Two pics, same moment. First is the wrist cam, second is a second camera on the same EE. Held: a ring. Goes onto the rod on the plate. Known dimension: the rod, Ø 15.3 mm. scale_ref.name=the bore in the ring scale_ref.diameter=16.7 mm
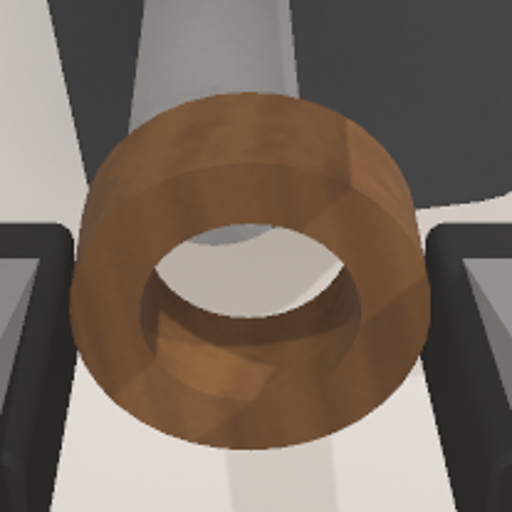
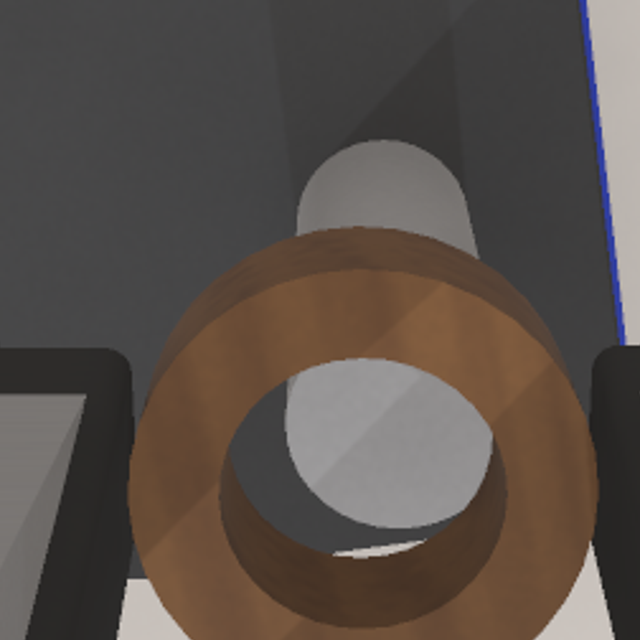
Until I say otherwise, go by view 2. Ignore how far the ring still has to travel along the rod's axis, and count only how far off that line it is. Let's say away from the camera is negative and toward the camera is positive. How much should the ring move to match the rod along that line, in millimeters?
-2.5 mm
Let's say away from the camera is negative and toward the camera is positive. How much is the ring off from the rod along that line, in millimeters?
+2.5 mm
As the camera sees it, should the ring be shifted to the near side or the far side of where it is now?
the far side
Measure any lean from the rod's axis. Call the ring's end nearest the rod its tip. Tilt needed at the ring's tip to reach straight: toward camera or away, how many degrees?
Toward, 3°
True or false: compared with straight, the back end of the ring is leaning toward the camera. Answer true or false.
true
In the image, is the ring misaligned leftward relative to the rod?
Yes
